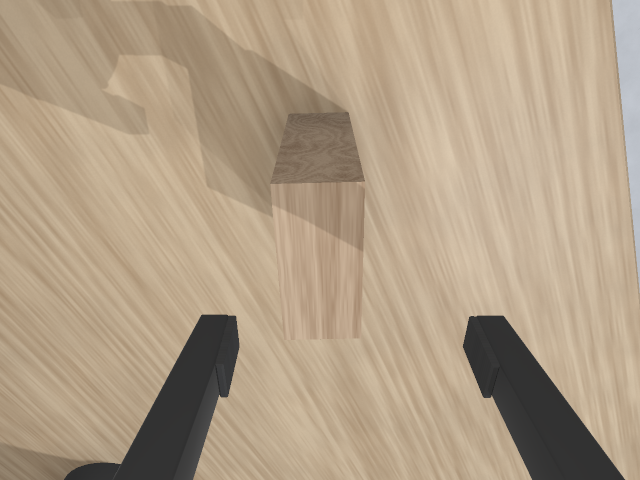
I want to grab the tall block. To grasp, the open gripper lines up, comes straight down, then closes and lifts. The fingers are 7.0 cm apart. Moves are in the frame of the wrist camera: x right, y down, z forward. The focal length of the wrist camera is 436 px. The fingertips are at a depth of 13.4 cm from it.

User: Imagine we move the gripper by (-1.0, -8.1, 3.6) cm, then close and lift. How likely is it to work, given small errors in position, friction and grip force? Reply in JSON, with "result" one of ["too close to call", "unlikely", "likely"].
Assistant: {"result": "unlikely"}

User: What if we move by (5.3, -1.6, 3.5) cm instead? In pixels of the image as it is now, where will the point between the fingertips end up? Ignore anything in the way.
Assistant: (480, 270)

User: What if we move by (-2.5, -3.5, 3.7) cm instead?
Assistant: (280, 223)

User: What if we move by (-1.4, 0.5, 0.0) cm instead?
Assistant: (305, 347)

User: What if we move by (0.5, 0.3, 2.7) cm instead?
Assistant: (360, 323)
